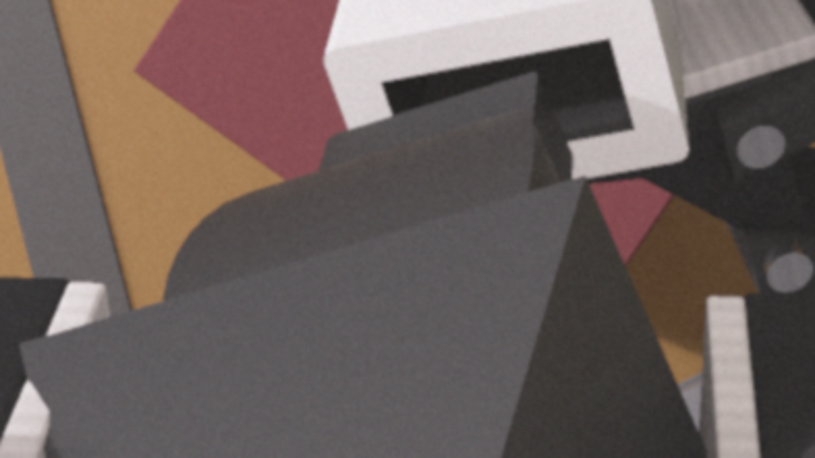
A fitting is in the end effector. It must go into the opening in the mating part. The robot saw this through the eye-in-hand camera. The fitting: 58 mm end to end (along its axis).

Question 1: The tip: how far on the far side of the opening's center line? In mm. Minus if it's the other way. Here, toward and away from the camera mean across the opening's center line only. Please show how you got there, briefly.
Tip at (451, 141), opening at (508, 106)
Gap along the axis ≈ 3.2 mm
Pushed straight in, it lands at (454, 118)
Its miss has a component of 18.8 px to the far side
Scale that way ≈ 9.89 px/mm
Offset = 18.8 / 9.89 = 1.9 mm
=> 1.9
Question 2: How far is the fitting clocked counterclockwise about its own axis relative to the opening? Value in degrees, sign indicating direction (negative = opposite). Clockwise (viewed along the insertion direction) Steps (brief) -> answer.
Across its tip, its midline runs from (354, 171) to (550, 110)
Matched to the opening, that would run from (349, 160) to (555, 122)
So it's rolled about 7° counterclockwise
=> 7
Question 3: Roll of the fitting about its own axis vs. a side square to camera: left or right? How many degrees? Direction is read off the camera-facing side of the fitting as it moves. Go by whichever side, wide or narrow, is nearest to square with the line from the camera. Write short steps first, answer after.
Across its tip, its midline runs from (354, 171) to (550, 110)
Square to the camera, that would run from (346, 123) to (556, 159)
So it's rolled about 31° left
=> Left, 31°
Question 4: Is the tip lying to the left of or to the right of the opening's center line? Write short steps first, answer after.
Tip at (451, 141), opening at (508, 106)
Gap along the axis ≈ 3.2 mm
Pushed straight in, it lands at (454, 118)
Its miss has a component of 51.5 px left
Scale that way ≈ 12.0 px/mm
Offset = 51.5 / 12.0 = 4.3 mm
=> Left
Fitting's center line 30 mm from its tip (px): (407, 391)
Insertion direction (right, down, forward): [0.02, -0.46, 0.89]
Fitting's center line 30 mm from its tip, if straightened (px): (412, 409)
